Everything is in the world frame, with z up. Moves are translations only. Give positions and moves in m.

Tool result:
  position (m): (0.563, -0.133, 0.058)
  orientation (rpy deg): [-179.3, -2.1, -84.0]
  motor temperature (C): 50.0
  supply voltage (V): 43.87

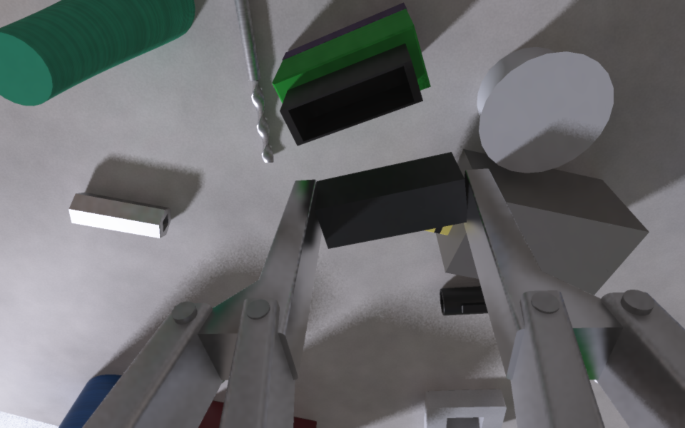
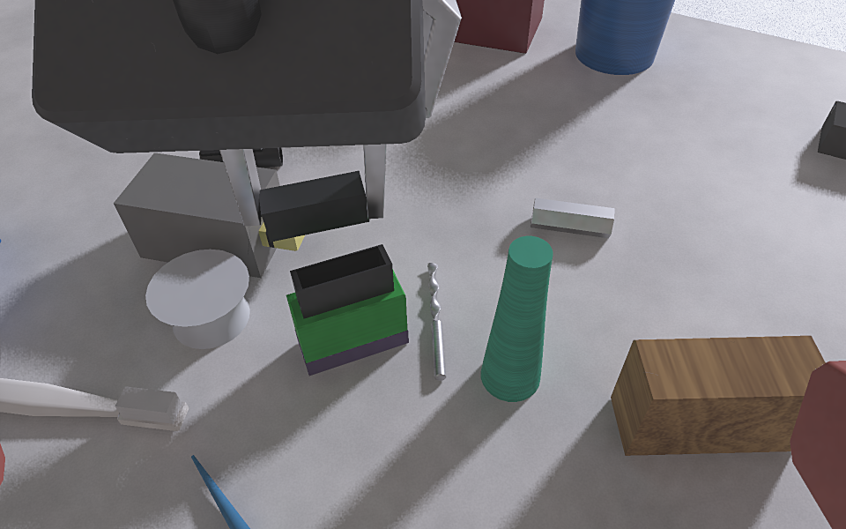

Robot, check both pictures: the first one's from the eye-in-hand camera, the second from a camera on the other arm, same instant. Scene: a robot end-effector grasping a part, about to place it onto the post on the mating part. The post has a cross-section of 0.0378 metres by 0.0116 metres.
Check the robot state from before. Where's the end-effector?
(0.563, -0.133, 0.058)
